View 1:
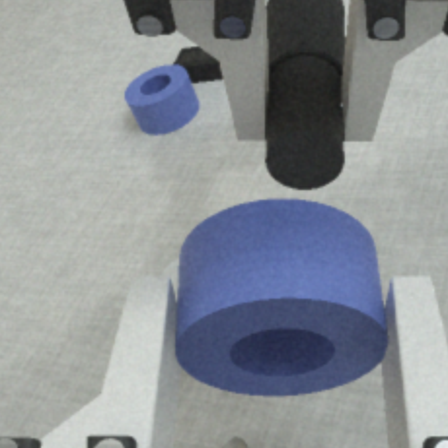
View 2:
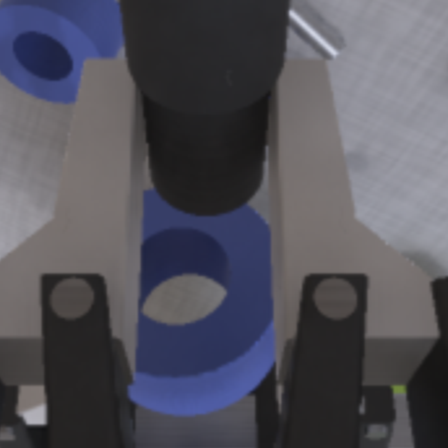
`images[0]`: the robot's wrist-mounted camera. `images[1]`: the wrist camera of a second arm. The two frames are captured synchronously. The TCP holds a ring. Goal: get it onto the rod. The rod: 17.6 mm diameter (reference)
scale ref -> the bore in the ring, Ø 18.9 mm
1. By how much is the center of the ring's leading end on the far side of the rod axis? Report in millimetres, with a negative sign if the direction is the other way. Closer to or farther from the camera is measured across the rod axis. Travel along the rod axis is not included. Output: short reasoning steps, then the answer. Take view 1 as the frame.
View 1: leading end at (277, 262), rod at (304, 162)
View 2: leading end at (178, 274), rod at (206, 167)
Let g be the gap along the axis, d the offset away from view 1's camera, and s the offset to the right in view 1
s ≈ -5.2 mm
In view 1 it looks 18.8 mm out along the axis: 0.69 g + 0.72 d + 0.02 s = 18.8
In view 2 it looks 19.0 mm out along the axis: 0.57 g - 0.82 d + 0.01 s = 19.0
Solving: g = 29.9 mm, d = -2.4 mm
Answer: -2.4
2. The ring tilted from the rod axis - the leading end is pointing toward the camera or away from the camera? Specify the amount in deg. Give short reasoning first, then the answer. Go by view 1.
If it were straight, the ring would be seen about 52° from end-on
It's seen about 55° from end-on
Its back end leans 55 - 52 = 3° away from the camera, so its leading end points toward the camera
Answer: 3° toward
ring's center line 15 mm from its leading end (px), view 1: (281, 328)
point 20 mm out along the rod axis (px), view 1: (304, 231)
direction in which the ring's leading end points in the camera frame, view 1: [-0.04, -0.87, 0.49]
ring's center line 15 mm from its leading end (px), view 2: (185, 308)
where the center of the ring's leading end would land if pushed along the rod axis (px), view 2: (172, 180)
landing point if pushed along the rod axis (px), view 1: (281, 153)
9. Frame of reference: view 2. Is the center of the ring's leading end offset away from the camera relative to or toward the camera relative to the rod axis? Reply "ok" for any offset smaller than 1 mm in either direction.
toward
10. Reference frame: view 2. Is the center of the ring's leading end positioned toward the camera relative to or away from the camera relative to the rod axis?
toward
